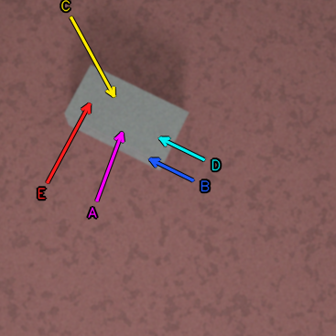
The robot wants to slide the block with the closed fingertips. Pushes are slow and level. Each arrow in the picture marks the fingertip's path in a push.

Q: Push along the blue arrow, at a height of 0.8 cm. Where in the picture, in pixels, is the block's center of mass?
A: (126, 119)

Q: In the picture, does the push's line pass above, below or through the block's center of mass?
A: Below it

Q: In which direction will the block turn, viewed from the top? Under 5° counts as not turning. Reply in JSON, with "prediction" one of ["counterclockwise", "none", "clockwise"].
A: {"prediction": "clockwise"}
